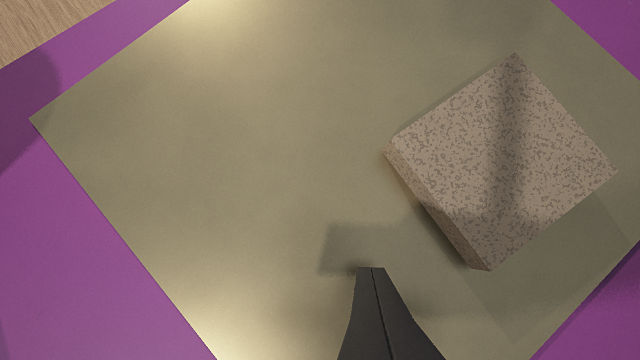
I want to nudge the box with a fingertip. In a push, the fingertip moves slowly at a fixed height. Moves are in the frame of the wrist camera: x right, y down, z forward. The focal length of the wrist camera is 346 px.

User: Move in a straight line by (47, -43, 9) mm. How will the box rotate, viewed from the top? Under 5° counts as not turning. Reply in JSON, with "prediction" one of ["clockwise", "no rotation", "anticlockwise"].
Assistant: {"prediction": "no rotation"}

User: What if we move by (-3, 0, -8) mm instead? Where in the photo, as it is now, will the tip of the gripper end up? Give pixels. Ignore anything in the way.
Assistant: (367, 276)
